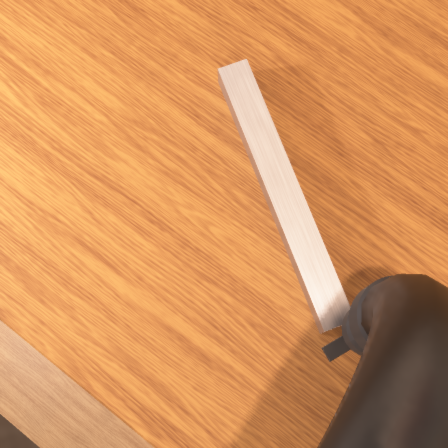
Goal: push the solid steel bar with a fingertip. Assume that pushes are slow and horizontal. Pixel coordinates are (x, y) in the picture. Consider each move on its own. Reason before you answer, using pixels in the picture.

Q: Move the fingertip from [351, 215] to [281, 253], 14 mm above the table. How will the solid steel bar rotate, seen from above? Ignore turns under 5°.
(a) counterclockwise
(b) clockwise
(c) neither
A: Center of mass: [282, 192]
Looking along the push, its line passes 52 mm left of the center of mass.
Pushing on the left turns it clockwise.
Answer: b

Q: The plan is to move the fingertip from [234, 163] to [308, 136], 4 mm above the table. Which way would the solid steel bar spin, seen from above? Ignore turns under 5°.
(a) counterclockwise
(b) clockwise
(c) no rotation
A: Center of mass: [282, 192]
Looking along the push, its line passes 49 mm left of the center of mass.
Pushing on the left turns it clockwise.
Answer: b

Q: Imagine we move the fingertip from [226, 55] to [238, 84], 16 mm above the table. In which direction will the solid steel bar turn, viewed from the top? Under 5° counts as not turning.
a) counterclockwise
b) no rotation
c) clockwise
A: Center of mass: [282, 192]
The line of the push goes through the center of mass.
That leaves almost no lever to turn it.
Answer: b

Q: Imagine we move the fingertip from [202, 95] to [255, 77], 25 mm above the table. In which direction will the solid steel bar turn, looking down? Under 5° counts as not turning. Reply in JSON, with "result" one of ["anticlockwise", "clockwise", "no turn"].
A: Center of mass: [282, 192]
Looking along the push, its line passes 119 mm left of the center of mass.
Pushing on the left turns it clockwise.
Answer: {"result": "clockwise"}

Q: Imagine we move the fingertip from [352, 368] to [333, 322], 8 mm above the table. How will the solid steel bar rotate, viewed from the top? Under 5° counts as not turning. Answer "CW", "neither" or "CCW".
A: Center of mass: [282, 192]
The line of the push goes through the center of mass.
That leaves almost no lever to turn it.
Answer: neither
